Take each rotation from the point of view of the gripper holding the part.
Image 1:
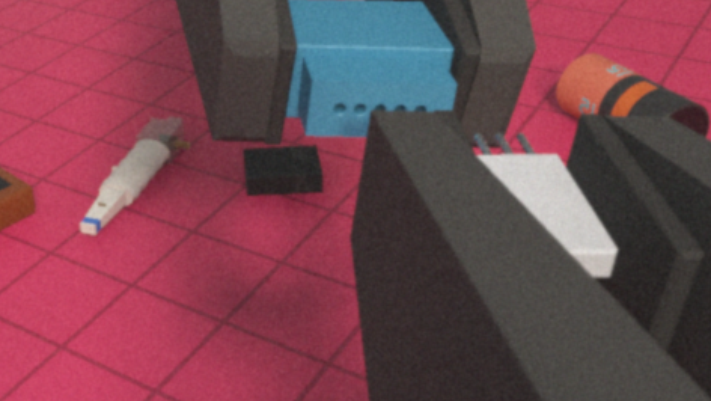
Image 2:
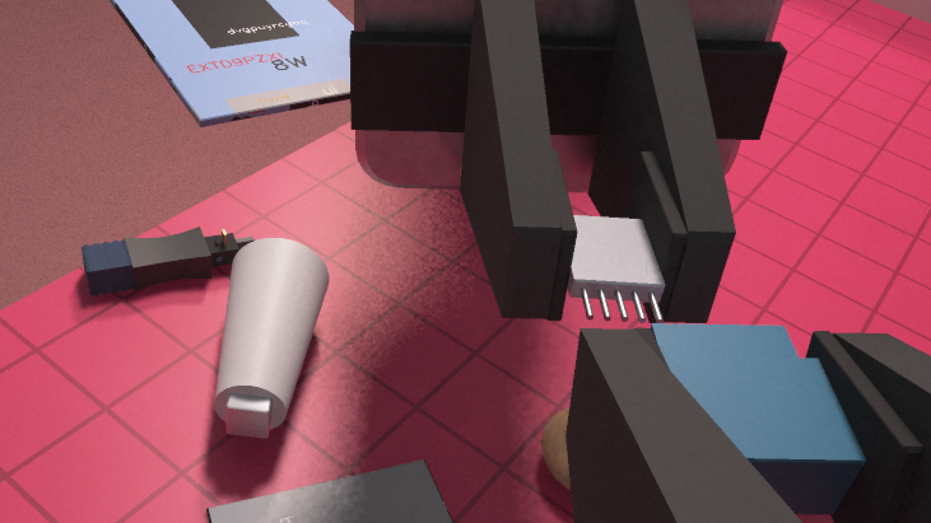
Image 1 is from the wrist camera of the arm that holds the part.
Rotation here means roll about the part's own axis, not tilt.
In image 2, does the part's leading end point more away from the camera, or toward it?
Toward
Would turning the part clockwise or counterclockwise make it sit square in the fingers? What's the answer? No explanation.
Clockwise
